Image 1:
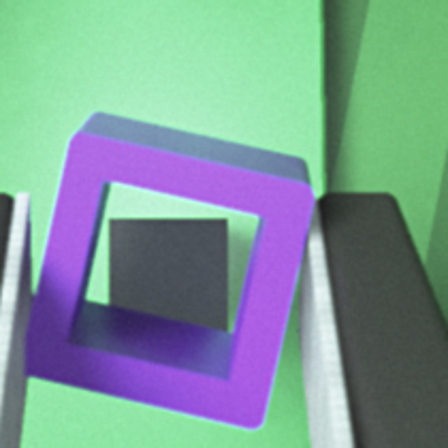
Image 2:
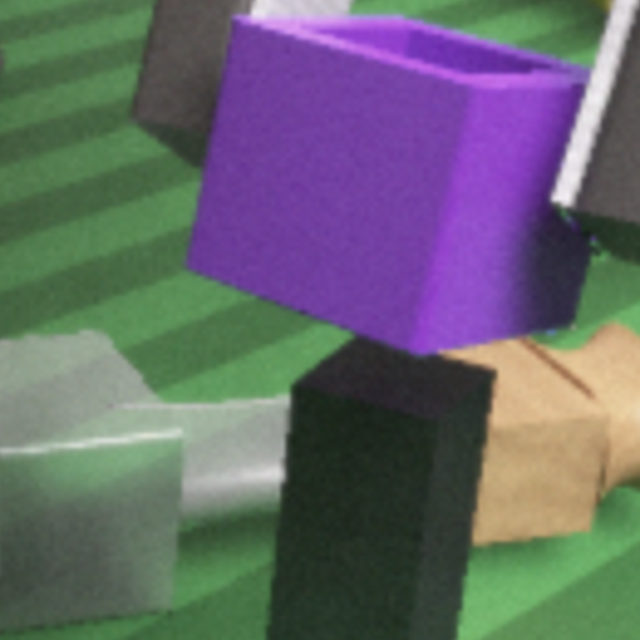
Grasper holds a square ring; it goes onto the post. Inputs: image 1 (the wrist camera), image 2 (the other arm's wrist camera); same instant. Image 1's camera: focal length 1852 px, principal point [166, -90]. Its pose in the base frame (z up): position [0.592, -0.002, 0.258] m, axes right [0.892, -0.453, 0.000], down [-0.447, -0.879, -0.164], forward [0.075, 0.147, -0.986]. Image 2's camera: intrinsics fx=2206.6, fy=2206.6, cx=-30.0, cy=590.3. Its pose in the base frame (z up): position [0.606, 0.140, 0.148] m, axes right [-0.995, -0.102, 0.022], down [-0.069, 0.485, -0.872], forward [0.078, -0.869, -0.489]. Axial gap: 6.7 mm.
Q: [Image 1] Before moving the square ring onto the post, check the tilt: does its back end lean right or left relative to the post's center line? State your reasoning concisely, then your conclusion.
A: Leading end at [175, 242]
10 mm back along its center line: [170, 264]
If it were straight, that would be at [176, 244]
The difference has a component of 6.0 px left
At about 12.07 px/mm, that's 6.0 / 12.07 = 0.5 mm
Its back end leans asin(0.5 / 10) = 3° that way, so its leading end points right
=> left
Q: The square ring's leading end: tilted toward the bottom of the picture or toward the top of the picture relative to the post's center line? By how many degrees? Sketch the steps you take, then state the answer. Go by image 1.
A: Leading end at [175, 242]
10 mm back along its center line: [170, 264]
If it were straight, that would be at [176, 244]
The difference has a component of 19.7 px toward the bottom of the picture
At about 12.27 px/mm, that's 19.7 / 12.27 = 1.6 mm
Its back end leans asin(1.6 / 10) = 9° that way, so its leading end points toward the top of the picture
=> 9 degrees up
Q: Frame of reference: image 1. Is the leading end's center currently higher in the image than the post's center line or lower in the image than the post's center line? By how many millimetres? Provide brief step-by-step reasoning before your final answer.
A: Leading end at [175, 242], post at [167, 278]
Gap along the axis ≈ 6.7 mm
Pushed straight on, it lands at [175, 242]
Its miss has a component of 36.4 px toward the top of the picture
Scale that way ≈ 11.1 px/mm
Offset = 36.4 / 11.1 = 3.3 mm
=> 3.3 mm higher
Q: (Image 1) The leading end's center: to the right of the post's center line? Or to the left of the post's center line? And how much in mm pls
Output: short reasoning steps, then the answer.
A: Leading end at [175, 242], post at [167, 278]
Gap along the axis ≈ 6.7 mm
Pushed straight on, it lands at [175, 242]
Its miss has a component of 7.4 px right
Scale that way ≈ 10.91 px/mm
Offset = 7.4 / 10.91 = 0.7 mm
=> 0.7 mm right
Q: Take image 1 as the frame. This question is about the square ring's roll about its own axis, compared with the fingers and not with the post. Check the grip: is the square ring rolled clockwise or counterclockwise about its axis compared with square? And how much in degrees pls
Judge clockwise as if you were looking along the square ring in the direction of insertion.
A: 13 degrees clockwise
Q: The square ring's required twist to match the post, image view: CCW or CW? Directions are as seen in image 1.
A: CCW
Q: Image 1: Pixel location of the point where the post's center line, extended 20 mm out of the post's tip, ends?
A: [168, 286]
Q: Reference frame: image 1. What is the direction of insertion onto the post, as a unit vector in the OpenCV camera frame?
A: [0.00, 0.16, 0.99]
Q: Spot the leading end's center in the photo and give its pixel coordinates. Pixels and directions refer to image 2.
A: [379, 299]
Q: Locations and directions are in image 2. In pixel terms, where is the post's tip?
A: [395, 375]
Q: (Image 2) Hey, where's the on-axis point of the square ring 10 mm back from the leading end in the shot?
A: [412, 155]
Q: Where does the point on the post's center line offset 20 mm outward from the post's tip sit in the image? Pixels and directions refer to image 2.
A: [430, 100]
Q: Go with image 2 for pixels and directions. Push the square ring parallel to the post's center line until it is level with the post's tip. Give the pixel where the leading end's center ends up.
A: [368, 388]
